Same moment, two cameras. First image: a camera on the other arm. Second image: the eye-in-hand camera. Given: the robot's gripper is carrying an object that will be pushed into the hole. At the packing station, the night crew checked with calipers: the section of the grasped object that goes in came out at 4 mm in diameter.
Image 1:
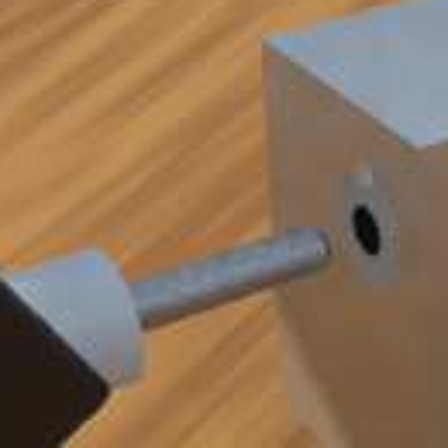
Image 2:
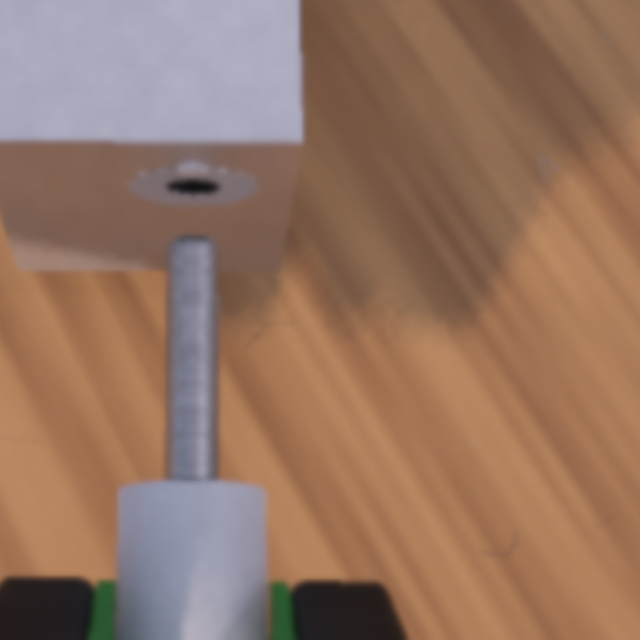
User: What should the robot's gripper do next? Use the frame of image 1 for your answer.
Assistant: It's lined up and straight, so push it straight in.
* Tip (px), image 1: (321, 245)
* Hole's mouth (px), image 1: (366, 230)
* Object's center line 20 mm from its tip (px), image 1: (86, 324)
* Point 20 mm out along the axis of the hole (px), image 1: (138, 306)
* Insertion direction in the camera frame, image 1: [0.79, -0.27, 0.56]
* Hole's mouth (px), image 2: (193, 186)
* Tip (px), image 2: (192, 240)
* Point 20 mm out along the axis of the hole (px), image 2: (191, 458)
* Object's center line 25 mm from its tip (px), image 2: (191, 599)
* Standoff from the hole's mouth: 4.2 mm
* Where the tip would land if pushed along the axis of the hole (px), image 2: (193, 186)
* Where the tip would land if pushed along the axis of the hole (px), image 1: (366, 229)

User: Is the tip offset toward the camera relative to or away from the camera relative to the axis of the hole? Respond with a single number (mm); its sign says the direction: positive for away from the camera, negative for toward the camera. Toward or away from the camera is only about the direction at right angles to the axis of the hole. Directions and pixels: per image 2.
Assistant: -0.1
